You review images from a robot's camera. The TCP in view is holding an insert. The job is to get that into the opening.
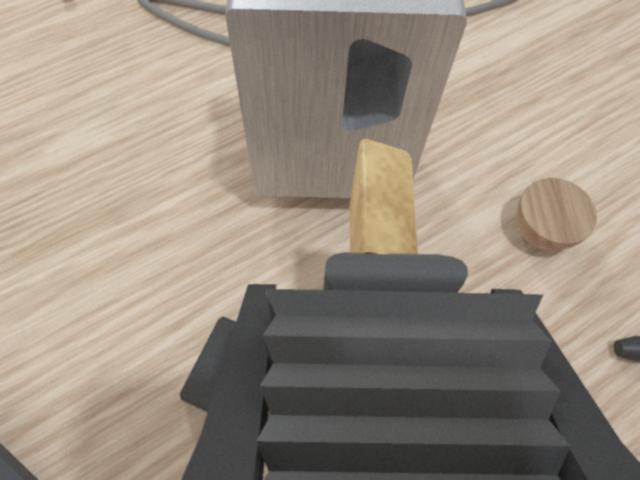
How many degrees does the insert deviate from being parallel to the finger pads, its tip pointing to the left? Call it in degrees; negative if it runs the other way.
0
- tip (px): (378, 175)
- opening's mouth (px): (375, 90)
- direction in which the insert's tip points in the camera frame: [0.01, -0.90, 0.43]
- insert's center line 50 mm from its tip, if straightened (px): (386, 357)
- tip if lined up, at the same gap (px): (378, 175)
